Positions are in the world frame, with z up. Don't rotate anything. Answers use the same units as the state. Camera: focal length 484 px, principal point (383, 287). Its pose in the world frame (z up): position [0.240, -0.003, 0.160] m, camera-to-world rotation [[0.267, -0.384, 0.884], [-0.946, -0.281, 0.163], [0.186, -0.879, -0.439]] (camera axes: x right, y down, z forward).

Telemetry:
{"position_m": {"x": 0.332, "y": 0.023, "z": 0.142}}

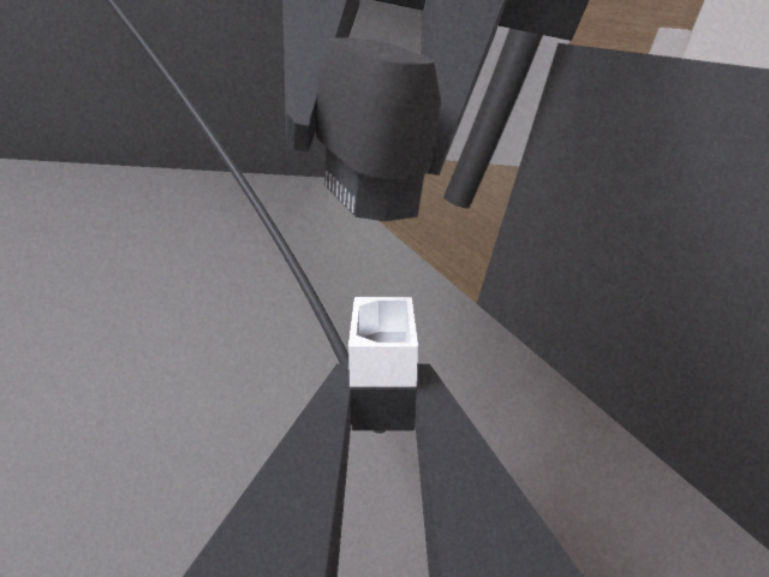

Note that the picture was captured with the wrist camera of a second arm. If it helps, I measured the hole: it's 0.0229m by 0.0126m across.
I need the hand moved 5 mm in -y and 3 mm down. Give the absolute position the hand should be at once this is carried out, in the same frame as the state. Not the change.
{"x": 0.332, "y": 0.018, "z": 0.139}

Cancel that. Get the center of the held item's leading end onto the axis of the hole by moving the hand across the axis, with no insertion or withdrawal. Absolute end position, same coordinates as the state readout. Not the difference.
{"x": 0.337, "y": 0.020, "z": 0.142}
